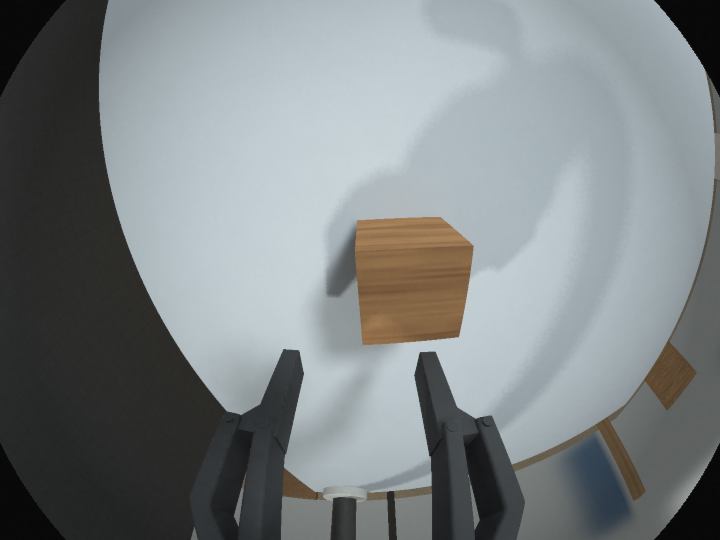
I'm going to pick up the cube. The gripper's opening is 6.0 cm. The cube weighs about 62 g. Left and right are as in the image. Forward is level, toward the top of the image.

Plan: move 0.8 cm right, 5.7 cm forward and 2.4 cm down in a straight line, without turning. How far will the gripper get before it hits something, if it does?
About 1.0 cm
